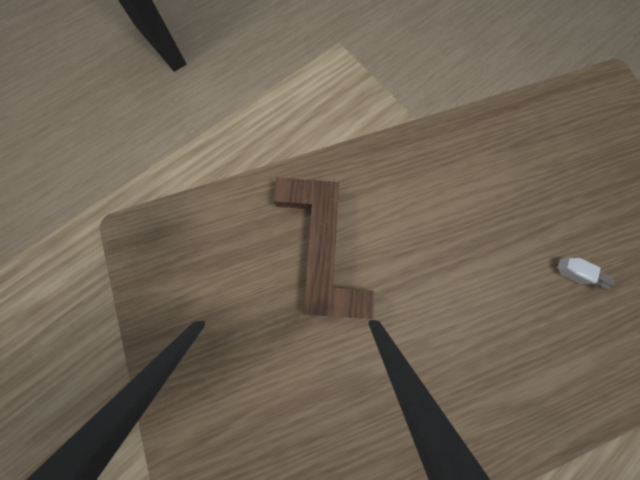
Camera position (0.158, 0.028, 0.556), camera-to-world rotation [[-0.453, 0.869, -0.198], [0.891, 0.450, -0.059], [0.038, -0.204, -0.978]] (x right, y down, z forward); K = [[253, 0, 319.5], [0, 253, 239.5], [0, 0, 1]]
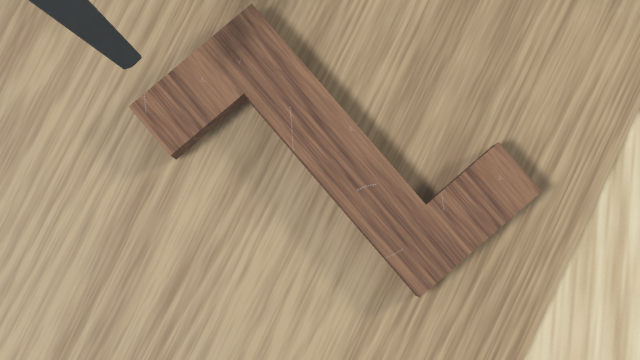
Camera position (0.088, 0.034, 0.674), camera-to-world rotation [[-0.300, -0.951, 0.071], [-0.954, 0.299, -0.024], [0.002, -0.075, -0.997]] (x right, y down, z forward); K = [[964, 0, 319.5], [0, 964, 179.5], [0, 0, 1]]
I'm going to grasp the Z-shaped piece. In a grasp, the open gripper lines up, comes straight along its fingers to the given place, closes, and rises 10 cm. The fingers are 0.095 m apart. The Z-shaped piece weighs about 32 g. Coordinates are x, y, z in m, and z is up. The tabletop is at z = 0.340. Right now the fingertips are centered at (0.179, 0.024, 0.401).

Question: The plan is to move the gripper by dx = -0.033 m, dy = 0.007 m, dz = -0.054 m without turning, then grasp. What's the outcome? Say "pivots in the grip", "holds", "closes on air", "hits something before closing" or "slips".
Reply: holds
